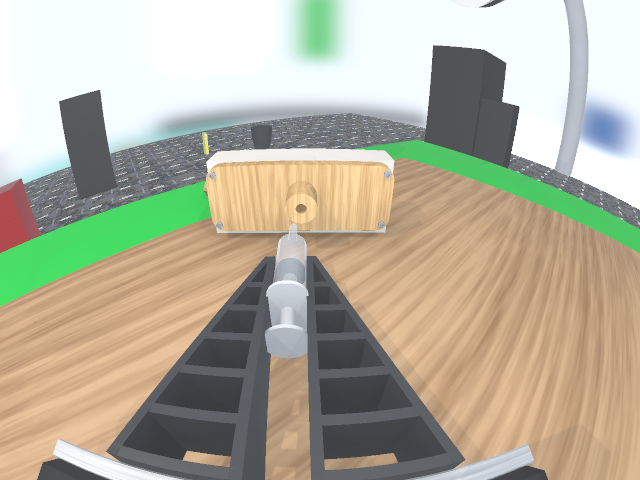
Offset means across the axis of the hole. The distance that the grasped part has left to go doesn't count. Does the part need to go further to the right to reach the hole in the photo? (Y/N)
Y
